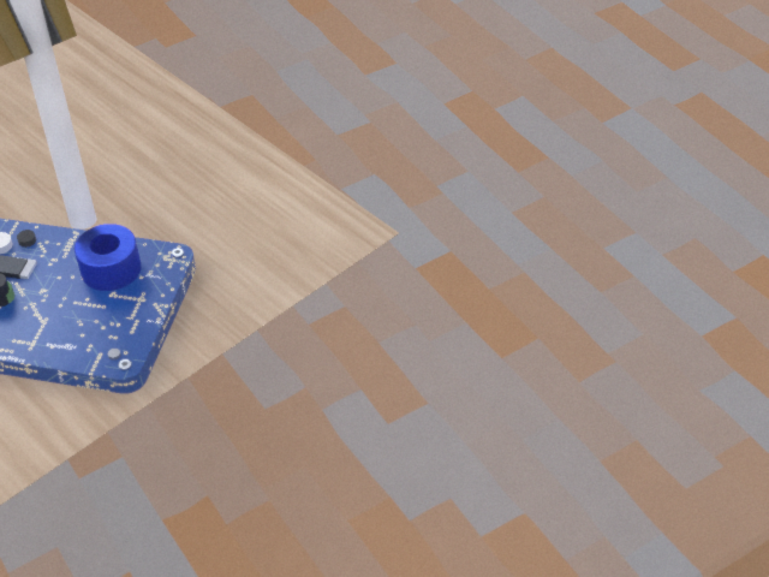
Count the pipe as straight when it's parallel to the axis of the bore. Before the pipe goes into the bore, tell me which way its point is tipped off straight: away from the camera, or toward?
Toward
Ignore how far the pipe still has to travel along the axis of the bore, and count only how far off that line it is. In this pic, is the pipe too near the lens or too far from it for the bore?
Too far
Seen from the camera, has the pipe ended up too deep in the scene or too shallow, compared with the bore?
Too deep
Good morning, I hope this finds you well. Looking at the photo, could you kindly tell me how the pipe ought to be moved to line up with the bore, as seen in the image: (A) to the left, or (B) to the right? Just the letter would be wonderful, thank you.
B
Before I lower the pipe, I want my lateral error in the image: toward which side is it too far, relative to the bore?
The left.
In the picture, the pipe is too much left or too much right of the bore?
Too much left
